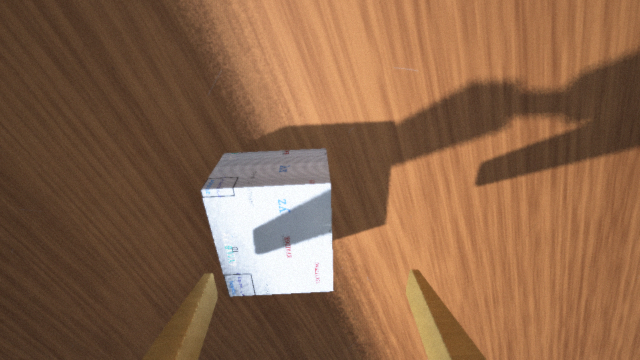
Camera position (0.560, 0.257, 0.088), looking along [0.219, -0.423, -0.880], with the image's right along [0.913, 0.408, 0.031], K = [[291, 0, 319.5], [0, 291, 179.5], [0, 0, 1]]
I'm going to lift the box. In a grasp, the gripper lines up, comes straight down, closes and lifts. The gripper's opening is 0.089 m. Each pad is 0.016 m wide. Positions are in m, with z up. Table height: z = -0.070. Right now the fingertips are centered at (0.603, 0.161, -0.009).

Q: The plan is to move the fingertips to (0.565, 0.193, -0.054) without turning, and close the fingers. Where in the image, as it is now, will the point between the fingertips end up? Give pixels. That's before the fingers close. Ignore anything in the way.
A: (269, 154)

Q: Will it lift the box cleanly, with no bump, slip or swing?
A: Yes.
